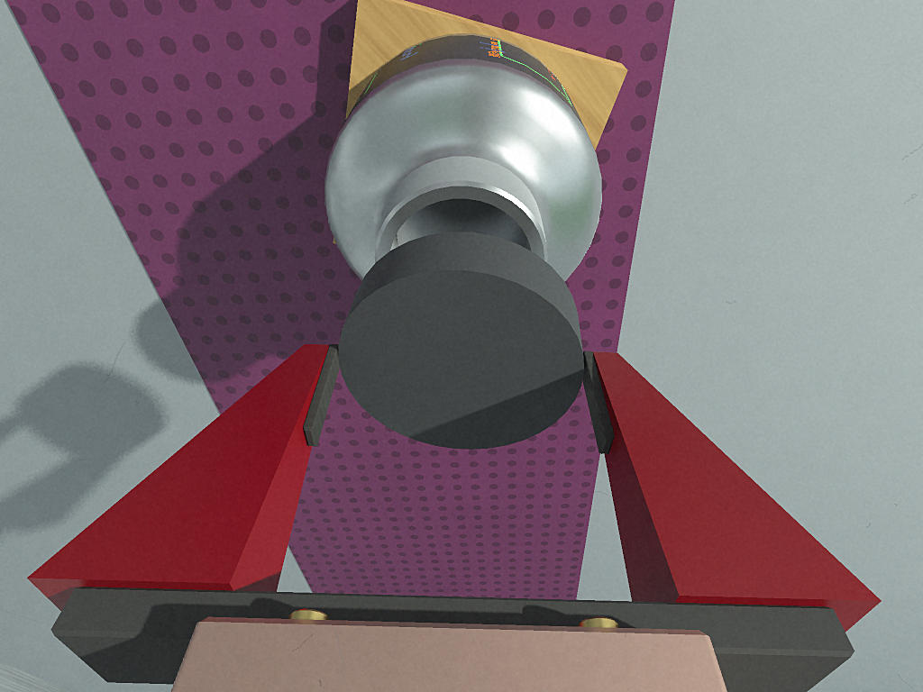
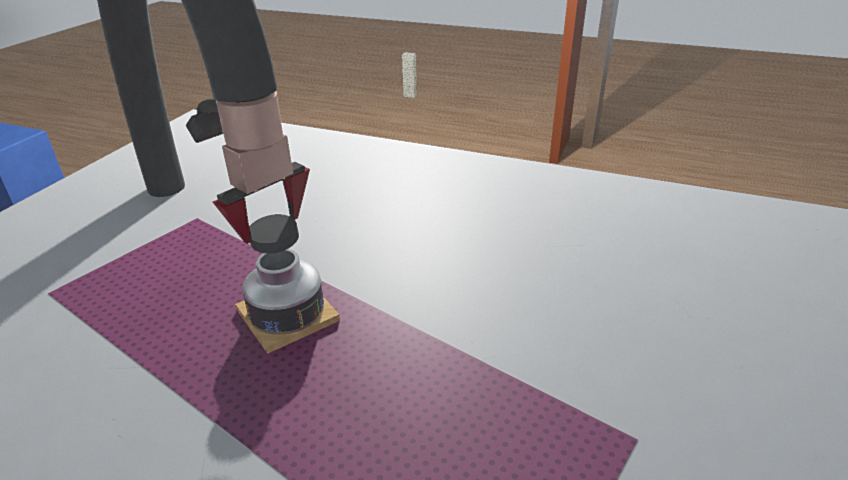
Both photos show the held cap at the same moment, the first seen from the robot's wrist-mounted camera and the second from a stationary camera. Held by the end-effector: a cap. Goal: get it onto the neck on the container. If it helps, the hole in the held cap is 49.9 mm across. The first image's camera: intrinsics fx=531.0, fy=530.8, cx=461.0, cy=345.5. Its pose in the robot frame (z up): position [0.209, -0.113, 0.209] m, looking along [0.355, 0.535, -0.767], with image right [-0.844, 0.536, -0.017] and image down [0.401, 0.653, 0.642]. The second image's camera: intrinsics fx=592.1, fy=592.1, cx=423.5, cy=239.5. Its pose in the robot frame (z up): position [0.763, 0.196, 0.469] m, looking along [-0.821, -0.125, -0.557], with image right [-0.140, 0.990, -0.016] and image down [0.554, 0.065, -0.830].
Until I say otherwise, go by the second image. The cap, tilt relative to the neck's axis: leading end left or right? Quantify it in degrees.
2° right
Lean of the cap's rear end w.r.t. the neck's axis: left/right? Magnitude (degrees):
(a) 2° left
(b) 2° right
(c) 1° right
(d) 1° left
a
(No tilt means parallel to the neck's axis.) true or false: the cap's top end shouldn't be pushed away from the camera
false
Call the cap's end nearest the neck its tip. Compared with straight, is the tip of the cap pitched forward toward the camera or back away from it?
The tip is pitched back away from the camera.
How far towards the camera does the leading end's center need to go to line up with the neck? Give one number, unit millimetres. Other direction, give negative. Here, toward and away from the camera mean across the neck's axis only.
0
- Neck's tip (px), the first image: [461, 265]
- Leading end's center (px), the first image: [464, 330]
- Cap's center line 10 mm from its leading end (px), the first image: [461, 359]
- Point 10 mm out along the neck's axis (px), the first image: [460, 285]
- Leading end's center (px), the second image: [274, 238]
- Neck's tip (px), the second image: [277, 259]
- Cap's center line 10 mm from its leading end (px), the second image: [273, 231]
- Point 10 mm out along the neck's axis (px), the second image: [276, 252]
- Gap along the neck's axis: 28 mm
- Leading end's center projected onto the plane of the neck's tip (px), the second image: [278, 259]
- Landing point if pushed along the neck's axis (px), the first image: [465, 267]
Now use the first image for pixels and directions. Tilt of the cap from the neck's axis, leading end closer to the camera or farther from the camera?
Closer
